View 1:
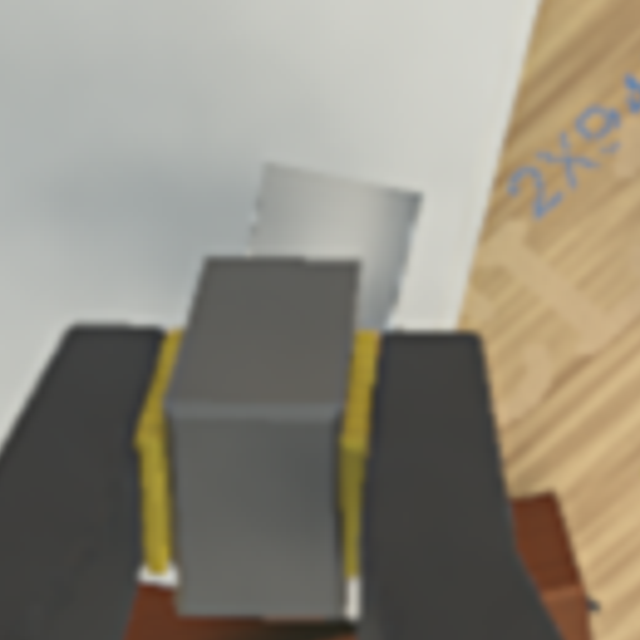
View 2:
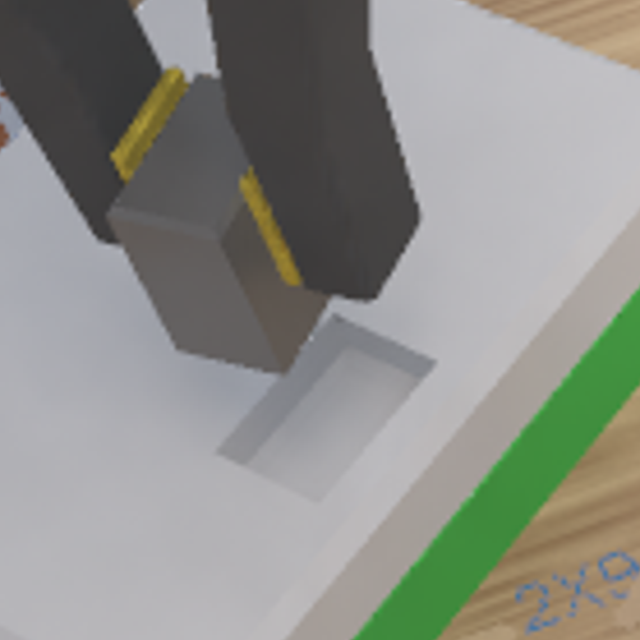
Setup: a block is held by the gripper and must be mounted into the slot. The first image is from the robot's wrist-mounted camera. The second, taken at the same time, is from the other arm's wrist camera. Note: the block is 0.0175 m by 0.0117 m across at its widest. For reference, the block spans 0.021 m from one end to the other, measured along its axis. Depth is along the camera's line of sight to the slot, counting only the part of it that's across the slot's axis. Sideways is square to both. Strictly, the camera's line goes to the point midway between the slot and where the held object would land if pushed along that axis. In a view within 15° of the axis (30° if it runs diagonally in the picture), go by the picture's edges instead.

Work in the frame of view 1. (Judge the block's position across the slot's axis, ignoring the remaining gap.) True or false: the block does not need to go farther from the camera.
False
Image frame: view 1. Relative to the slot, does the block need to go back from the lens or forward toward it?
Back from the lens, 1.3 mm.
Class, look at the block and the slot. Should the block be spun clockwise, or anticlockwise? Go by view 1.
clockwise
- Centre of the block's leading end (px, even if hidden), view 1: (287, 351)
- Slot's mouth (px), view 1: (323, 275)
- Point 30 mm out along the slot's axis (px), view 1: (288, 492)
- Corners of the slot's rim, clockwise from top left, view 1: (264, 161), (424, 193), (378, 383), (227, 354)
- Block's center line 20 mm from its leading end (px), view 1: (257, 513)
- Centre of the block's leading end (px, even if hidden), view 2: (275, 297)
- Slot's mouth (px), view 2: (326, 407)
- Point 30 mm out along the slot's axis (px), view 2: (230, 204)
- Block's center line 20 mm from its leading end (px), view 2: (207, 154)
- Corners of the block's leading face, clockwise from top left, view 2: (267, 223), (360, 244), (284, 374), (189, 351)
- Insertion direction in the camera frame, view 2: [0.15, 0.54, 0.83]
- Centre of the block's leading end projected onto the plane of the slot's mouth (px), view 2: (320, 390)
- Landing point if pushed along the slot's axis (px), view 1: (304, 258)
